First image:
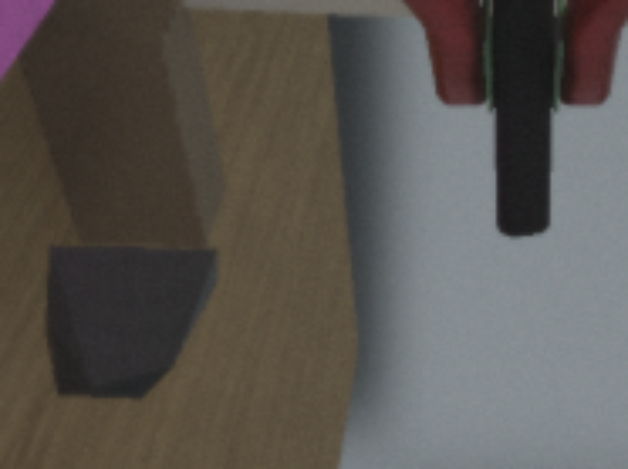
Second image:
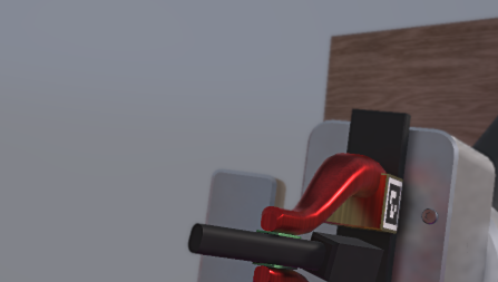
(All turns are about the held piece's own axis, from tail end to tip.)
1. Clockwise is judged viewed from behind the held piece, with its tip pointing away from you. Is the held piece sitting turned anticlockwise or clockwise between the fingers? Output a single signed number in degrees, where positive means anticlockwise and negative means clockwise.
12
